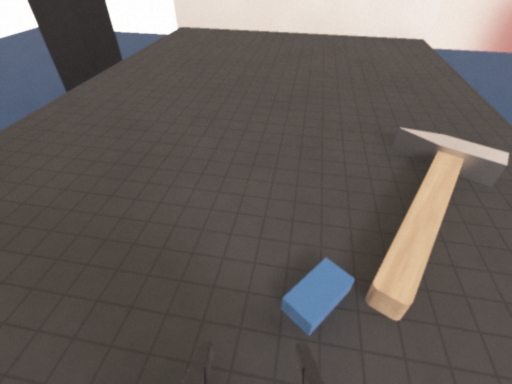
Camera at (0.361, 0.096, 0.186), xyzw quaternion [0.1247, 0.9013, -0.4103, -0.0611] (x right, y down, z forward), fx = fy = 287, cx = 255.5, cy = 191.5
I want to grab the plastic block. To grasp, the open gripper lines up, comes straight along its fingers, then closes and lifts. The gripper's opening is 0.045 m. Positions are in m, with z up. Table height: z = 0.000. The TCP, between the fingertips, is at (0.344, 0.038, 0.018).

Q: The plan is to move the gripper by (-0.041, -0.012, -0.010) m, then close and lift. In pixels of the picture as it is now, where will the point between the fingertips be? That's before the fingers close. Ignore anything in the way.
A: (312, 317)

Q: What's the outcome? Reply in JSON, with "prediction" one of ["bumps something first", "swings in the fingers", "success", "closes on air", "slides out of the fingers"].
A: {"prediction": "slides out of the fingers"}
